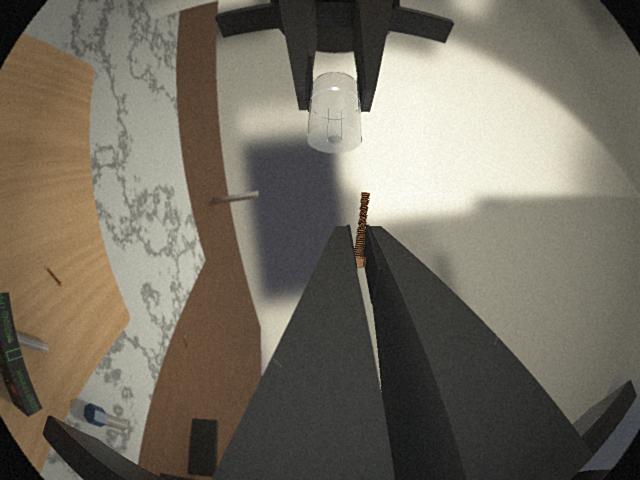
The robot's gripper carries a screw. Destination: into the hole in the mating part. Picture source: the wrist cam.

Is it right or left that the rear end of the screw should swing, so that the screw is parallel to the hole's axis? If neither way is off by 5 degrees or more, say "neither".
Right
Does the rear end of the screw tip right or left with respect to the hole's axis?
Left
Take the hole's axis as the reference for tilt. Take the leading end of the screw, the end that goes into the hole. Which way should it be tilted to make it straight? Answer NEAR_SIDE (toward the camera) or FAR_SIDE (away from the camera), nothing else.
FAR_SIDE
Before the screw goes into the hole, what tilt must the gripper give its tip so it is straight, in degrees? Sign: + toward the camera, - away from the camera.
-14°
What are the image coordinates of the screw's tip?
[365, 192]
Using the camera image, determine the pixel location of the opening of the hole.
[334, 140]
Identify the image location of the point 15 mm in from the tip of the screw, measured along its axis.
[359, 245]
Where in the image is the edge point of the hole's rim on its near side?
[334, 136]
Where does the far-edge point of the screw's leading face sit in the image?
[365, 193]
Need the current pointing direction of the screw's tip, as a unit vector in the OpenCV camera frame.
[0.11, -0.99, -0.13]
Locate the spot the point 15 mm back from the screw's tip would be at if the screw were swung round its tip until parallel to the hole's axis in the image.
[366, 245]
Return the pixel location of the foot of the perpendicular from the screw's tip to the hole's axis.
[333, 192]
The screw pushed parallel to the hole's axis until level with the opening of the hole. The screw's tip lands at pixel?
[364, 140]
